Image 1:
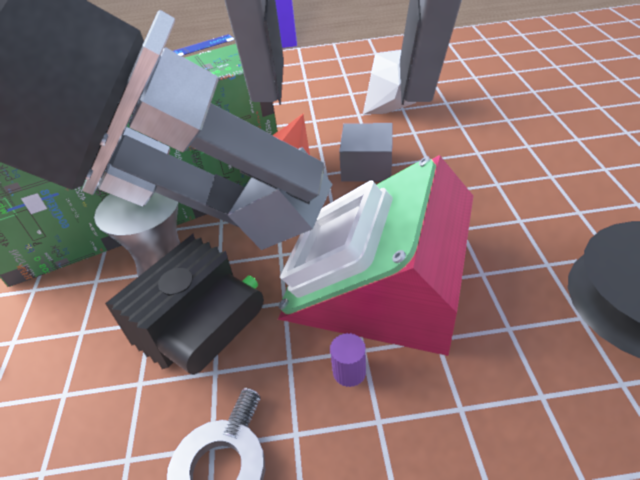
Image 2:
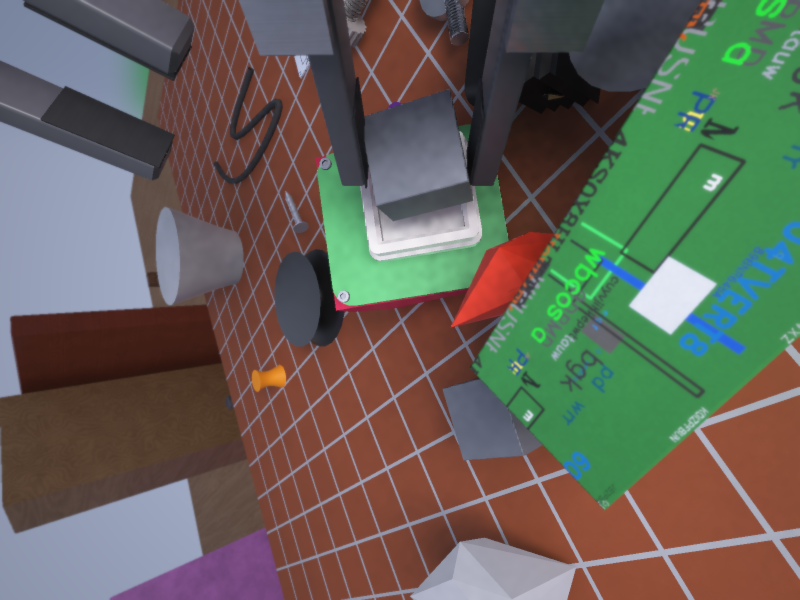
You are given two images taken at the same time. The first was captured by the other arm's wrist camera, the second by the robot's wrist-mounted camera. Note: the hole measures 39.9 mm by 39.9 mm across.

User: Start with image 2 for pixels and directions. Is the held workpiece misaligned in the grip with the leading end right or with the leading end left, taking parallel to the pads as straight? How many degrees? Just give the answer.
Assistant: 12° right

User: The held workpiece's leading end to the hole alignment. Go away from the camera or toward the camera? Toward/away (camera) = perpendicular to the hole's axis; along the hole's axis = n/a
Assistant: Toward

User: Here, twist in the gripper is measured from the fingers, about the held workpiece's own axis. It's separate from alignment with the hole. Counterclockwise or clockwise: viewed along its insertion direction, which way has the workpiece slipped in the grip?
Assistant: It has slipped counterclockwise in the grip.

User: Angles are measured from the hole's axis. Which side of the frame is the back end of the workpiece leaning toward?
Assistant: Left

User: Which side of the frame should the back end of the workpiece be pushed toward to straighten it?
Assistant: Right

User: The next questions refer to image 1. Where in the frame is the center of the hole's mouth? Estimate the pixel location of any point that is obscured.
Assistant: (326, 229)

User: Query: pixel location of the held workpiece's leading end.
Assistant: (297, 217)

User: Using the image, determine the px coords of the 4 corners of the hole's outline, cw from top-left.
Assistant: (313, 218), (363, 190), (343, 242), (289, 268)

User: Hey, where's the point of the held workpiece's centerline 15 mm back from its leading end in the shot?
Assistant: (279, 196)

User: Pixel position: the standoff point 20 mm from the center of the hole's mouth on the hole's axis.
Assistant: (300, 204)

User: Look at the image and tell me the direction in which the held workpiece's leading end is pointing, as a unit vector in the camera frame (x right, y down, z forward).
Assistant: [0.60, 0.68, 0.43]

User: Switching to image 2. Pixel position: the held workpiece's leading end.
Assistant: (424, 172)

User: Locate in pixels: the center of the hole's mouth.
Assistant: (416, 192)

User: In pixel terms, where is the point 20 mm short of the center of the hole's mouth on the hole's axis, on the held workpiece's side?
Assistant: (411, 176)

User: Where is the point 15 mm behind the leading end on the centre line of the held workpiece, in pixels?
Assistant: (417, 159)

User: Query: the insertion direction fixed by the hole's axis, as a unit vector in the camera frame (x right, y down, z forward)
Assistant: [0.14, 0.06, 0.99]

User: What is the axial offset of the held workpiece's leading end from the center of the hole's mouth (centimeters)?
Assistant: 1.5

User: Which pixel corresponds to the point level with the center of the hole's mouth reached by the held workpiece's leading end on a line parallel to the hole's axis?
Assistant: (427, 184)

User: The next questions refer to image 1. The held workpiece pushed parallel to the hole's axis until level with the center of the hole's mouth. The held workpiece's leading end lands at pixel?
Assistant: (317, 236)

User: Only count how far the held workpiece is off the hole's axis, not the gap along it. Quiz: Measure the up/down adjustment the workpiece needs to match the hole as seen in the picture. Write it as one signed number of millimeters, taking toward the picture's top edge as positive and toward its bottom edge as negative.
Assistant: +6 mm
